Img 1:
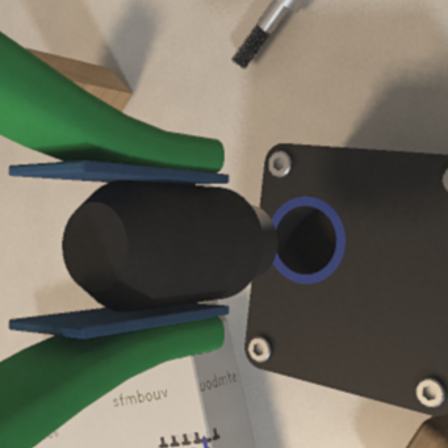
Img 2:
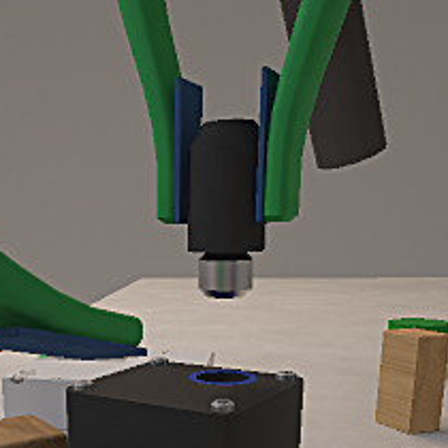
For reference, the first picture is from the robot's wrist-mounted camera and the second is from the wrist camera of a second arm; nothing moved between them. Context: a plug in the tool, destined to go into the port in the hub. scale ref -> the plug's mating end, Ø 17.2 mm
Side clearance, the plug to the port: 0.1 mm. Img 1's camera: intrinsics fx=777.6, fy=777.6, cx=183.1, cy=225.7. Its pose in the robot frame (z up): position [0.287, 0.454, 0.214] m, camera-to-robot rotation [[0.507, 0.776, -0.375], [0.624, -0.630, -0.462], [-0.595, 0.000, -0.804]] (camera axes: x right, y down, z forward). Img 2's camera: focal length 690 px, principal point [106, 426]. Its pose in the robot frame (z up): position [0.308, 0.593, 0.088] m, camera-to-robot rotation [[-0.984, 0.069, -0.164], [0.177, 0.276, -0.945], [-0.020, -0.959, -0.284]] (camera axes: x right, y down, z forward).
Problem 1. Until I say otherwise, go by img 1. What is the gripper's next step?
It's lined up and straight, so push it straight in.

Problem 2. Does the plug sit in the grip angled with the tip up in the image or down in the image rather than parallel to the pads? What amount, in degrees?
0°
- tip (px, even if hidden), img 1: [249, 241]
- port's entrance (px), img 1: [304, 240]
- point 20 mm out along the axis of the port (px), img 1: [264, 241]
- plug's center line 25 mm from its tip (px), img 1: [183, 244]
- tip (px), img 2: [224, 296]
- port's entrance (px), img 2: [222, 377]
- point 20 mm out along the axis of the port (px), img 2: [224, 316]
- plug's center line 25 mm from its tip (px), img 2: [227, 214]
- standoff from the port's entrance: 26.3 mm
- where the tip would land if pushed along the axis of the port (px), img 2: [222, 377]
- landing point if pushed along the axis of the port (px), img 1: [304, 240]
